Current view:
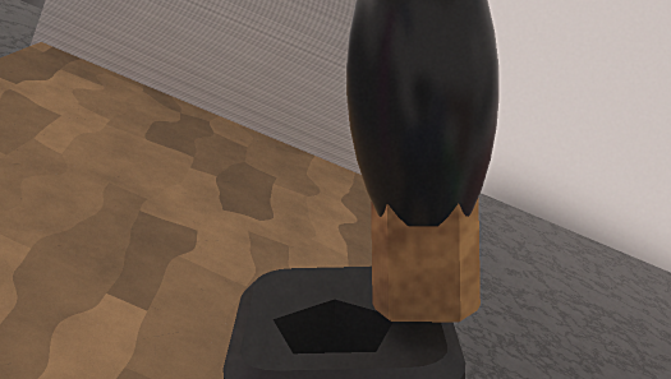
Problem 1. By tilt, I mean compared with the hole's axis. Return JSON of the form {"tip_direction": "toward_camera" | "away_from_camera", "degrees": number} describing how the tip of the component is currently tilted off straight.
{"tip_direction": "toward_camera", "degrees": 14}
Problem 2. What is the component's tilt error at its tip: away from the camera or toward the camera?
The tip is off by 14° toward the camera.
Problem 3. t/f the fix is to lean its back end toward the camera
true
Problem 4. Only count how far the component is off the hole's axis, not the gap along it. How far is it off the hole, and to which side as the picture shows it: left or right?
8 mm to the right
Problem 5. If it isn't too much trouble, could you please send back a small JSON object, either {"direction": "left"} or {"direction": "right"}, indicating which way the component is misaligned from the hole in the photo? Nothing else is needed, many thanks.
{"direction": "right"}
